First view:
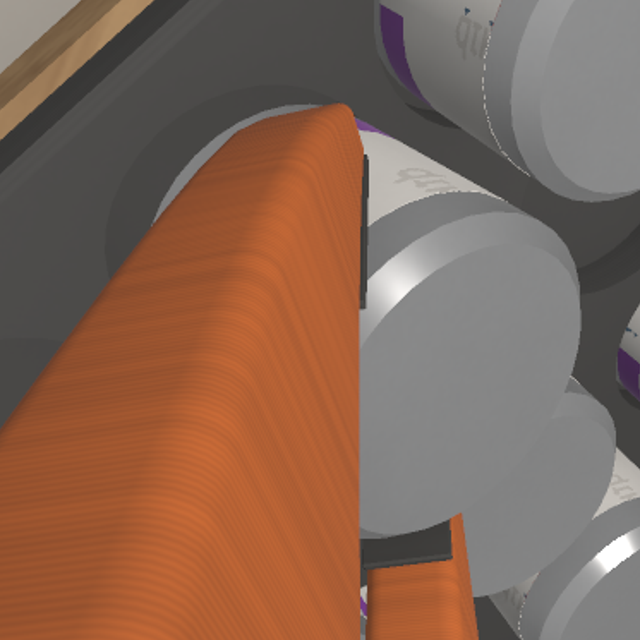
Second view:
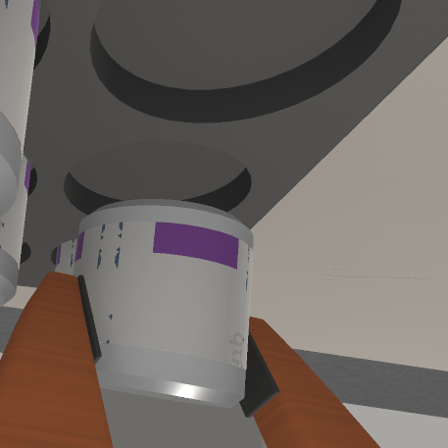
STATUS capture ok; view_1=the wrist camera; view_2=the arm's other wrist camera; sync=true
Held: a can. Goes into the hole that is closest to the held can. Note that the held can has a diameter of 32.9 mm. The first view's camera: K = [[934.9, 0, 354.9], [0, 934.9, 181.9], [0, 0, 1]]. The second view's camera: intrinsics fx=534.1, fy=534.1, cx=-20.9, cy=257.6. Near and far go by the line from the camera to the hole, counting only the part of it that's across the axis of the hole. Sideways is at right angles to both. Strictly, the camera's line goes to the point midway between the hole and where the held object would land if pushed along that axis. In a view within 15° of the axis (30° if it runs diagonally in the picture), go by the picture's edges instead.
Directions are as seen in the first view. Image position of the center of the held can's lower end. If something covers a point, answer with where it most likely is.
[272, 236]

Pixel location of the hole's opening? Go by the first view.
[255, 225]

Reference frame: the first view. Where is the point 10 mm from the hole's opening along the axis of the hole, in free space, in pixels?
[288, 266]

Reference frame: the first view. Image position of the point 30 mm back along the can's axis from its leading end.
[438, 373]

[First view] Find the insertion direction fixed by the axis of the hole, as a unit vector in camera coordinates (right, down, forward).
[-0.46, -0.43, 0.78]

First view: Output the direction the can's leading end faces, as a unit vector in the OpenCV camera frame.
[-0.56, -0.37, 0.74]

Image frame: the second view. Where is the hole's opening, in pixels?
[152, 190]

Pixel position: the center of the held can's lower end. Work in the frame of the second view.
[162, 225]

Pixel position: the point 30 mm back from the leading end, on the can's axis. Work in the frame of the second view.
[147, 375]

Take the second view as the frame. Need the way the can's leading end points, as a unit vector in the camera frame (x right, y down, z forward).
[0.17, -0.96, 0.23]

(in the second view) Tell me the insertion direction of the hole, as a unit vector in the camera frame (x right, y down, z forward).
[0.14, -0.93, 0.35]

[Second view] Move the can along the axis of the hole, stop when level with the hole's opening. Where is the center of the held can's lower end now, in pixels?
[163, 194]

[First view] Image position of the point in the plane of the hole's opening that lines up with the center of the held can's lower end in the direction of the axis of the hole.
[249, 208]

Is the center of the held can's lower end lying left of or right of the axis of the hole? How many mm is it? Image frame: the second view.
Right, 2 mm

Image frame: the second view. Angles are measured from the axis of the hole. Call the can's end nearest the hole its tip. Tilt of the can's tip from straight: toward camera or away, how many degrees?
Toward, 6°

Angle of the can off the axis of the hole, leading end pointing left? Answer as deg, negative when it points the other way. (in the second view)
-4

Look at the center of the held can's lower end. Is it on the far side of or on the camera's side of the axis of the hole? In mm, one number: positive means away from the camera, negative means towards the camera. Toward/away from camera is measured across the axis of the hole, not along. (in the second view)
2

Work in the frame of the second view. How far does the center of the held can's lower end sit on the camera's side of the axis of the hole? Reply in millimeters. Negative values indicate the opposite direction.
-2
